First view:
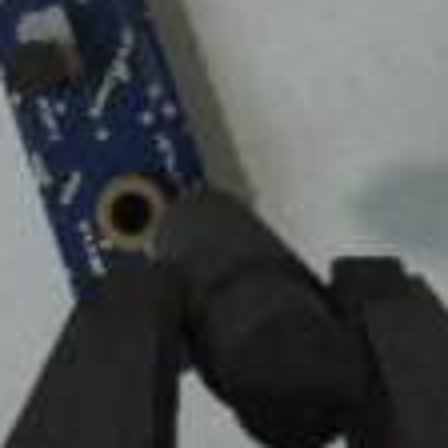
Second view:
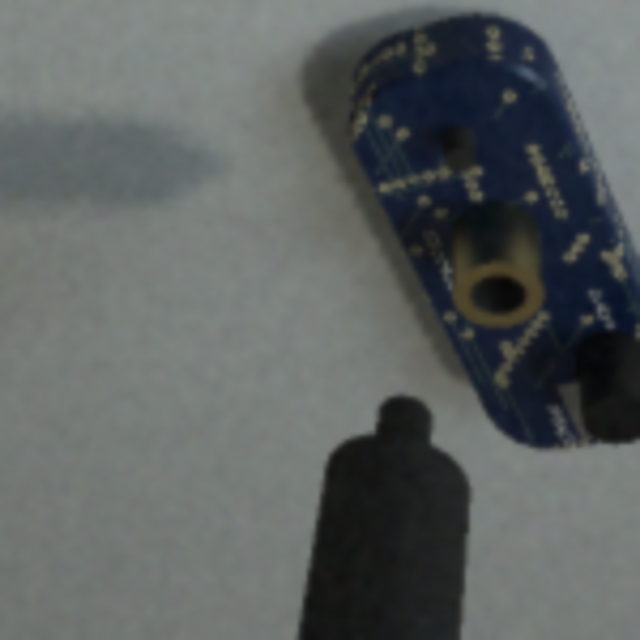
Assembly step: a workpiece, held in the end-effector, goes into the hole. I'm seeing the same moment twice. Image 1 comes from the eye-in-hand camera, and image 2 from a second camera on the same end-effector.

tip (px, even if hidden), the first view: [201, 235]
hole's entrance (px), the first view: [131, 213]
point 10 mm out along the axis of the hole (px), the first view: [126, 227]
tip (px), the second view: [405, 413]
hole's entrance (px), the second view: [498, 295]
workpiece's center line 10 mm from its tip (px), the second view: [390, 545]
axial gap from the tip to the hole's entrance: 11 mm
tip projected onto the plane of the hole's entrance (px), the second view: [407, 289]
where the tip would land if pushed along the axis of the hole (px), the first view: [201, 220]
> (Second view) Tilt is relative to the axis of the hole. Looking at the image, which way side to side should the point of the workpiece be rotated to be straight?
Left
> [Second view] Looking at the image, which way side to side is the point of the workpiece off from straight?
Right
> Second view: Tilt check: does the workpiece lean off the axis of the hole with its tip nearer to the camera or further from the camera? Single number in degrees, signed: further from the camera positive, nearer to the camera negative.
-0.1
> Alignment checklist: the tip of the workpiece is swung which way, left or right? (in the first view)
left
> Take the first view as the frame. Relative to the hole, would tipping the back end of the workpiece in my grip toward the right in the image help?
No
